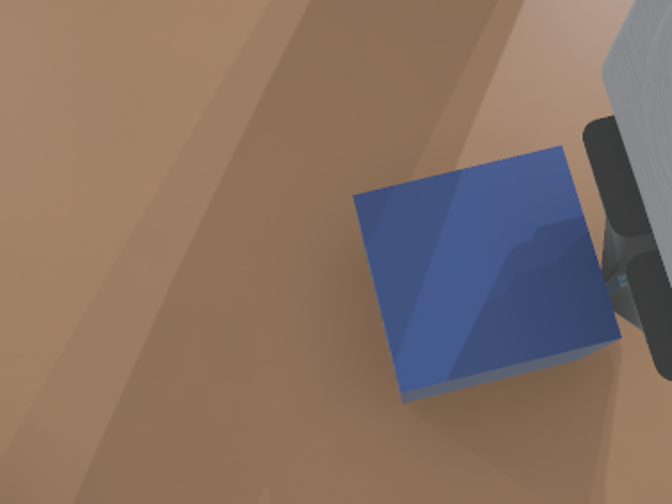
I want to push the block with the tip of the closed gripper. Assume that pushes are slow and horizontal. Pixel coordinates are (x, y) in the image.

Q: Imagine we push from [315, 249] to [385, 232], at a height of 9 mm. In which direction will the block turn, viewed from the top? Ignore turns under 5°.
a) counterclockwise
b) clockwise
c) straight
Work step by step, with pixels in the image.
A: In the image, it goes mostly right.
The center of mass is at [475, 284]. Projected to the push's height, it's at [471, 295].
The push's line passes above the center of mass.
Pushing right, above the center of mass, turns it clockwise.
Answer: b
